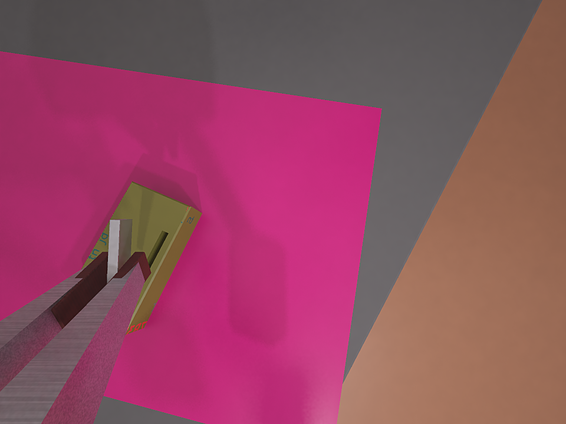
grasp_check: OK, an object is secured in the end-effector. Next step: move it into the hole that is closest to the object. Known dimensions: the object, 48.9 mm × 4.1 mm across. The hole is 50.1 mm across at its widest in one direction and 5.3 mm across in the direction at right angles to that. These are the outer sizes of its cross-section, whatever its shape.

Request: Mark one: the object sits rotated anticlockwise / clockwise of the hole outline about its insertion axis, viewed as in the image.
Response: anticlockwise

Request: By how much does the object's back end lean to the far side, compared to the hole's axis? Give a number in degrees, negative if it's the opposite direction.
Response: -28

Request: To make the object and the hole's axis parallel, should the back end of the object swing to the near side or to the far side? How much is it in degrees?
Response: 28 degrees to the far side

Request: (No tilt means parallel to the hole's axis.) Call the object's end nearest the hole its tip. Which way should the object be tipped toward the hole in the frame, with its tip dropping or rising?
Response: dropping

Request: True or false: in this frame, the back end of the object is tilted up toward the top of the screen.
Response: False

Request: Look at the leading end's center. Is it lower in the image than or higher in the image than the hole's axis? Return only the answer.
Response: Higher

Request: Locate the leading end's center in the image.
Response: (126, 259)

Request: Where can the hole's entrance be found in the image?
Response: (148, 264)

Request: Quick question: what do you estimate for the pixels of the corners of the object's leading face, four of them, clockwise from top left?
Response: (124, 218), (132, 219), (128, 300), (120, 301)

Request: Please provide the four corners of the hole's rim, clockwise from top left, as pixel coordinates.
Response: (162, 230), (168, 233), (133, 300), (126, 297)

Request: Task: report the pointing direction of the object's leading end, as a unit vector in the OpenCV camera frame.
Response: [-0.41, 0.00, 0.91]

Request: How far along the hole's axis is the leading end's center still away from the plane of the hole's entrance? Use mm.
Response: 26.4 mm

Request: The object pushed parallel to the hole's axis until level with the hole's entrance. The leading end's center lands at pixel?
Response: (151, 261)

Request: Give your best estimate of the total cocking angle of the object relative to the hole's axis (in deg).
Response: 29

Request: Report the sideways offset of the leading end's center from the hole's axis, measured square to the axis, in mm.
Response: 2.9
